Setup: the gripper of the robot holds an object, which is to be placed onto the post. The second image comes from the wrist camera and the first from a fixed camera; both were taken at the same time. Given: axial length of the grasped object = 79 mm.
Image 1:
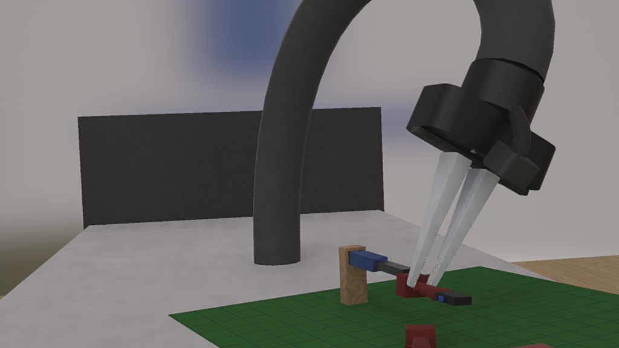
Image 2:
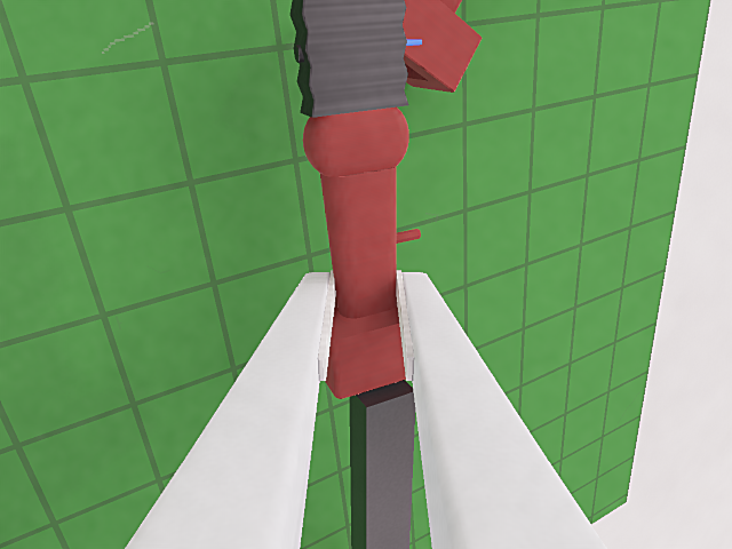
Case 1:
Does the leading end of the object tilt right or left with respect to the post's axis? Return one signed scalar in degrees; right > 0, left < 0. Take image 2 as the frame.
3

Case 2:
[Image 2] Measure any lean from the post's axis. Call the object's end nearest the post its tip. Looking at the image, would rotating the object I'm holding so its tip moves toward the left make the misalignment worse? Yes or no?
No

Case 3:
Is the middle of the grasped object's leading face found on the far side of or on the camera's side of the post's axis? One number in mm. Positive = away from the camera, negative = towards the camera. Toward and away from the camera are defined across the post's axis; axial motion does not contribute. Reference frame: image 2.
9.0

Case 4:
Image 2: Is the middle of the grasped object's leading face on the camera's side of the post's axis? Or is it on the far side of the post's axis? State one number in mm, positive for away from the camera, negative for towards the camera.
9.0
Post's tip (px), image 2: [382, 389]
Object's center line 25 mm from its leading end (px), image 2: [364, 258]
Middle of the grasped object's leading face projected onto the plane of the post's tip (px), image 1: [406, 283]
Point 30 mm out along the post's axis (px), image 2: [384, 255]
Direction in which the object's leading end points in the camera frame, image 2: [0.06, 0.91, 0.42]

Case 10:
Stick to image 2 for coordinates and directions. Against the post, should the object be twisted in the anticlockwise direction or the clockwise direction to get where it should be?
anticlockwise

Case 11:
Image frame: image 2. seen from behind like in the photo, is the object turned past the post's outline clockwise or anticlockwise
clockwise
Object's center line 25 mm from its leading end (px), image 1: [423, 288]
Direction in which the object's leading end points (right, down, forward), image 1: [-0.45, -0.05, 0.89]
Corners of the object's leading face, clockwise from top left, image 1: [396, 273], [418, 272], [417, 294], [395, 295]
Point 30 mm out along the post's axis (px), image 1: [426, 278]
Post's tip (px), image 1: [408, 273]

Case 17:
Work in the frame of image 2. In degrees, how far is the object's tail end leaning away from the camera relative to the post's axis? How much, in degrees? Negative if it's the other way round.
-1
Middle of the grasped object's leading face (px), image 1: [406, 283]
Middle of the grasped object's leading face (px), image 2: [371, 362]
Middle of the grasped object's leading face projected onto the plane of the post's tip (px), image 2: [370, 365]

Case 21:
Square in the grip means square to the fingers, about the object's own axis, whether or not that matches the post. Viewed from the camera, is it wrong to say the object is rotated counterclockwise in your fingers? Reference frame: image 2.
No

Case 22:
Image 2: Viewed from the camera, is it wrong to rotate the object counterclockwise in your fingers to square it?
Yes
